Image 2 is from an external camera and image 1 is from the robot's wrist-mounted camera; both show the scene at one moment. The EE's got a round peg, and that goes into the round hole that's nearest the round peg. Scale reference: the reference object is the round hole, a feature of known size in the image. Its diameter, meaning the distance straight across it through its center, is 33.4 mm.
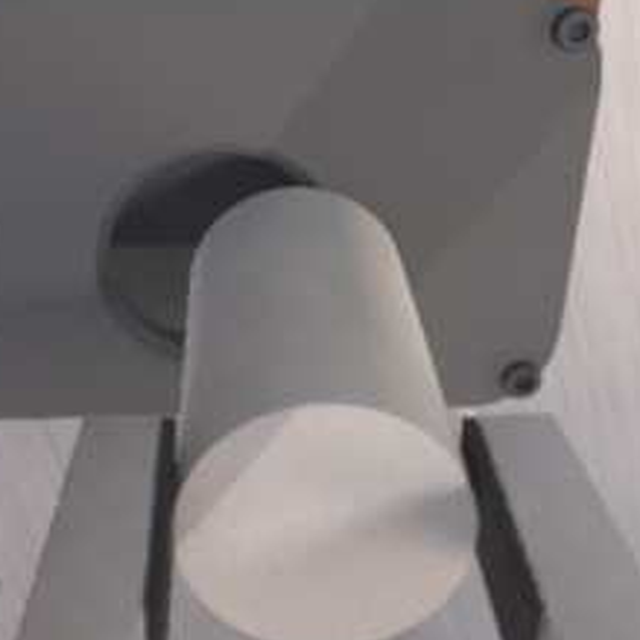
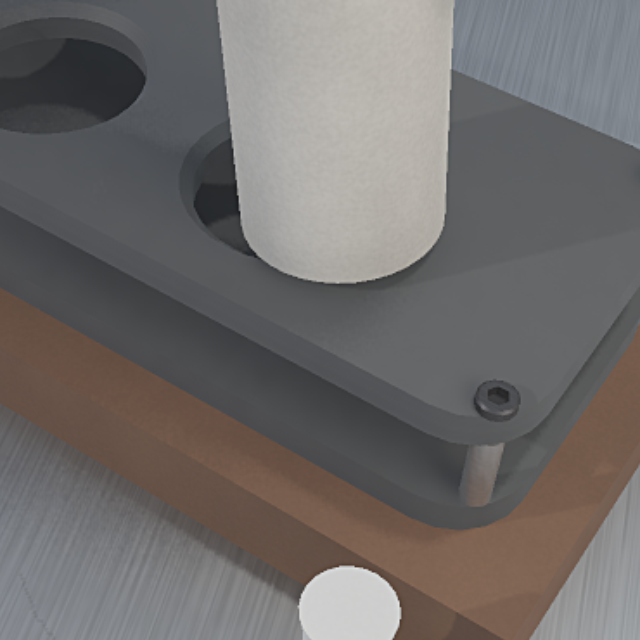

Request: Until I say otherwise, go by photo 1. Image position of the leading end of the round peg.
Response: (295, 285)
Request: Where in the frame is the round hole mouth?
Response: (219, 260)
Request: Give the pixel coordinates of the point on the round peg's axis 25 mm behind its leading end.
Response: (305, 370)
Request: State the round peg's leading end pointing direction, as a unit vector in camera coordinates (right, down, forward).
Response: [0.03, -0.41, 0.91]
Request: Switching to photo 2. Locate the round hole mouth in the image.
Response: (294, 180)
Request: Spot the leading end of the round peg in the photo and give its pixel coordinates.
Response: (342, 214)
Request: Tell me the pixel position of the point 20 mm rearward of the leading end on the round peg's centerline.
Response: (339, 106)
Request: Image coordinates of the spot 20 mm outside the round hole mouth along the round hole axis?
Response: (297, 79)
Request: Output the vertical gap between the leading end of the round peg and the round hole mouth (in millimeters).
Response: 2
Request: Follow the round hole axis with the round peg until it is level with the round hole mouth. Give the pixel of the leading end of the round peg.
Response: (342, 222)
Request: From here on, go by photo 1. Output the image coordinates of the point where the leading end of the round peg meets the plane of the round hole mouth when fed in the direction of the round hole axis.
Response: (293, 280)
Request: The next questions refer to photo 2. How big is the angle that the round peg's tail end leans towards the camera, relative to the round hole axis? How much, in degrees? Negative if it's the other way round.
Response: -3
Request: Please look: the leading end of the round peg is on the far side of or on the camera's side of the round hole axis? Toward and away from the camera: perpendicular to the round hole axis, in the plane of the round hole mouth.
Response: camera's side
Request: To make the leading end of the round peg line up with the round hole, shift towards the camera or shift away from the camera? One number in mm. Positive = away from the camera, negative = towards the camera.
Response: +9
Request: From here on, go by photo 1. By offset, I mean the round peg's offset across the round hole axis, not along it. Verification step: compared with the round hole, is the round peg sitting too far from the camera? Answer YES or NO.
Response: YES
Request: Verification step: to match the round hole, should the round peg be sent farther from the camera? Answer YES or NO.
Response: NO
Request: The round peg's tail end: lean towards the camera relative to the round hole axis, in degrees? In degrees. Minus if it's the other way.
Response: +2
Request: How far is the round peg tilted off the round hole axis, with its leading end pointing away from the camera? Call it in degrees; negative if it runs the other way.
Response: +2
